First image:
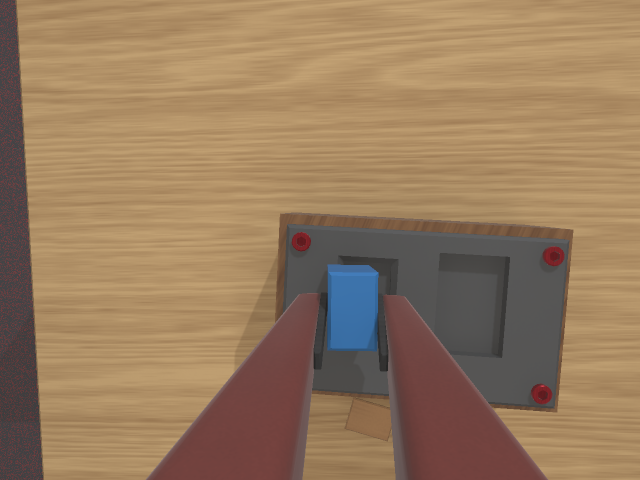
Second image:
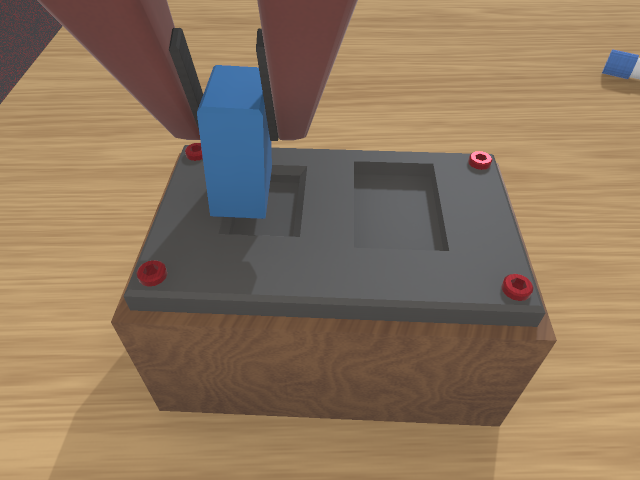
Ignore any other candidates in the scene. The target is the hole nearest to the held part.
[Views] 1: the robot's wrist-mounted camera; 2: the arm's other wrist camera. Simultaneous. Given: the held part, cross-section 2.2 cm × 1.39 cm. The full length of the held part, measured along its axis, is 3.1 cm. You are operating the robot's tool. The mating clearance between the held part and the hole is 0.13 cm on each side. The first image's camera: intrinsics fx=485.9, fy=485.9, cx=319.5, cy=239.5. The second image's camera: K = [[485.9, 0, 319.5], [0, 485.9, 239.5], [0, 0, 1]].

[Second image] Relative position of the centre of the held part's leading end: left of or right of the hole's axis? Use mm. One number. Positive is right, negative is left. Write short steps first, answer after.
Leading end at (243, 193), hole at (266, 197)
Gap along the axis ≈ 1.0 mm
Pushed straight in, it lands at (243, 195)
Its miss has a component of 22.1 px left
Scale that way ≈ 3.71 px/mm
Offset = 22.1 / 3.71 = 6.0 mm
Answer: -6.0
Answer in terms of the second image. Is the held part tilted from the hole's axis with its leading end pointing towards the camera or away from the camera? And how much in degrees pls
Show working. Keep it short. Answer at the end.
Leading end at (243, 193)
30 mm back along its center line: (236, 89)
If it were straight, that would be at (228, 92)
The difference has a component of 2.4 px away from the camera
At about 2.26 px/mm, that's 2.4 / 2.26 = 1.1 mm
Its tail end leans asin(1.1 / 30) = 2° that way, so its leading end points towards the camera
Answer: Towards, 2 degrees
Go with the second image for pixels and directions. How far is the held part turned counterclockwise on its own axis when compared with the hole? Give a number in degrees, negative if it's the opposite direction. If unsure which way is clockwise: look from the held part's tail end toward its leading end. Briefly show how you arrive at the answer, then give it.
Across its leading end, its midline runs from (220, 192) to (265, 194)
Matched to the hole, that would run from (220, 191) to (265, 194)
So it's rolled about 2° counterclockwise
Answer: 2
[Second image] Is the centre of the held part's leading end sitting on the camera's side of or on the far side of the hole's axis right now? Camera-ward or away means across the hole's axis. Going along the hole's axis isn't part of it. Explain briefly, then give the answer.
Leading end at (243, 193), hole at (266, 197)
Gap along the axis ≈ 1.0 mm
Pushed straight in, it lands at (243, 195)
Its miss has a component of 4.4 px away from the camera
Scale that way ≈ 2.44 px/mm
Offset = 4.4 / 2.44 = 1.8 mm
Answer: Far side
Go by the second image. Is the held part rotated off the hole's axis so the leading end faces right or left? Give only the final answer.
Left
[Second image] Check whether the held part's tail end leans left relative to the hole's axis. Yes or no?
No
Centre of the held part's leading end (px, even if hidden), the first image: (347, 296)
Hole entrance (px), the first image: (365, 298)
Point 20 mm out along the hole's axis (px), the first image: (367, 311)
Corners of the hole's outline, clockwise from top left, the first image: (343, 261), (392, 264), (387, 335), (339, 332)
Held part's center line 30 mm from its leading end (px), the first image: (352, 311)
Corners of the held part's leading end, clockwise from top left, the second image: (225, 169), (268, 172), (262, 218), (214, 216)
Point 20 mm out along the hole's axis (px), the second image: (259, 135)
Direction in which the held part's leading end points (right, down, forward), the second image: [-0.06, 0.72, 0.69]
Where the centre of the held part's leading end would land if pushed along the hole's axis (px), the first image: (347, 296)
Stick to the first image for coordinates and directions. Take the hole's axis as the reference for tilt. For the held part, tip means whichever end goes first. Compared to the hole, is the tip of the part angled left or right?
Left.
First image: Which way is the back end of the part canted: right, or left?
It's canted right.
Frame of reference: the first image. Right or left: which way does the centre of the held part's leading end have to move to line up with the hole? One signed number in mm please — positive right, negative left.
6.2
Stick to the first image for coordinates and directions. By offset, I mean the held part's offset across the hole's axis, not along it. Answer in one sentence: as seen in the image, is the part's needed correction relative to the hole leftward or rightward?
Its needed correction is rightward.
